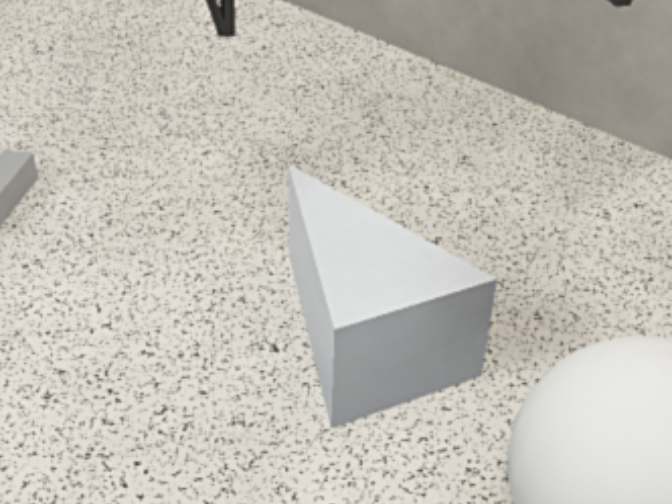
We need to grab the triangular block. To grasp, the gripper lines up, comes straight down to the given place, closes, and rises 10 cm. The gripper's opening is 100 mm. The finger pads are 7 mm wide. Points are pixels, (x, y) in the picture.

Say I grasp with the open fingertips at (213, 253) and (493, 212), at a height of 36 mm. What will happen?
It's held firmly, and lifts cleanly.
